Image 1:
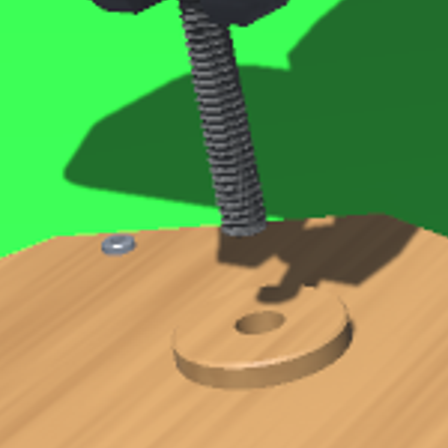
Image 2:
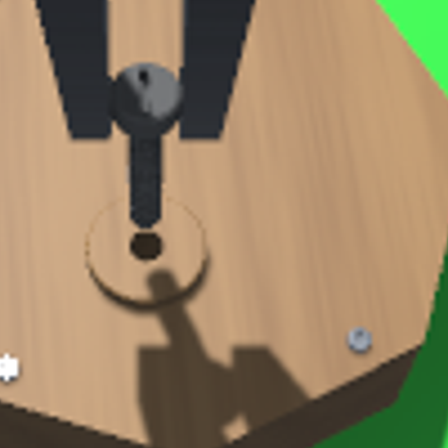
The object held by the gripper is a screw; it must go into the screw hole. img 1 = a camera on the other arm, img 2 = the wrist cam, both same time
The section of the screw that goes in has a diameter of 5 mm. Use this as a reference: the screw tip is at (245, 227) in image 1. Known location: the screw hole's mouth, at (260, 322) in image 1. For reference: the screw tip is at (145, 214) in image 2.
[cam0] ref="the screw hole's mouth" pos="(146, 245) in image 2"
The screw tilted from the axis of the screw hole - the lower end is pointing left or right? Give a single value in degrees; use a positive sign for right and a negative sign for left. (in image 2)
0
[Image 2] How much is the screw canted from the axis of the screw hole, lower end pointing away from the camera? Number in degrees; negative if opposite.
0
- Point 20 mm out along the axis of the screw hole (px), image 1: (227, 156)
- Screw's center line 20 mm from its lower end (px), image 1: (211, 52)
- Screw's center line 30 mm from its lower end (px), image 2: (145, 108)
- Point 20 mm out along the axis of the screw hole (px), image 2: (146, 184)
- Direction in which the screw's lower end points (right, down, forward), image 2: [0.01, 0.47, 0.88]
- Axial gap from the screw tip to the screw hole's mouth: 11.4 mm
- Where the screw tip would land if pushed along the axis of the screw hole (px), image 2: (145, 248)
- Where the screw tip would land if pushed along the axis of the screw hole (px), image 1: (263, 320)
